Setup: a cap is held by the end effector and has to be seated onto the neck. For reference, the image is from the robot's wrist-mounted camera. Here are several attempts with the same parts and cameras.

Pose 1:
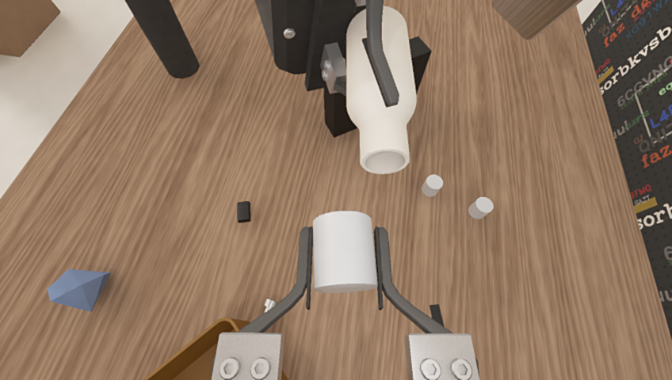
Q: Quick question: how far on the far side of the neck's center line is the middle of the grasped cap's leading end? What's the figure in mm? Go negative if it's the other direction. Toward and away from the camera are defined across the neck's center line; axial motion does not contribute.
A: +9.3
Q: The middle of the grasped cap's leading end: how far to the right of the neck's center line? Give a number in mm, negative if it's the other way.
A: -15.2

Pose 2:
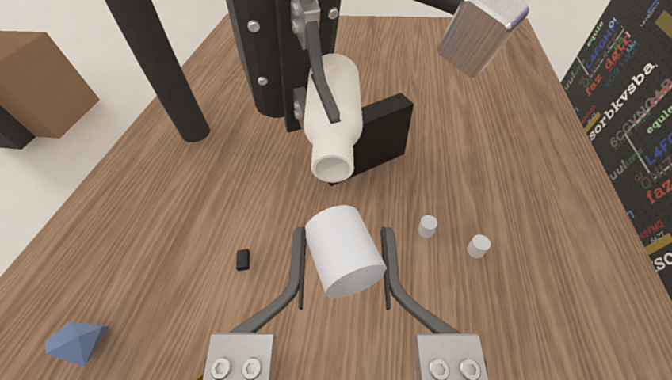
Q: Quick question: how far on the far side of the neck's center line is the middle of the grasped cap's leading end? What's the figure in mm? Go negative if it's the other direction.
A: +1.7
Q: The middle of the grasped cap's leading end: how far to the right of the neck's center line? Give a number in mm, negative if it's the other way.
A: 0.0
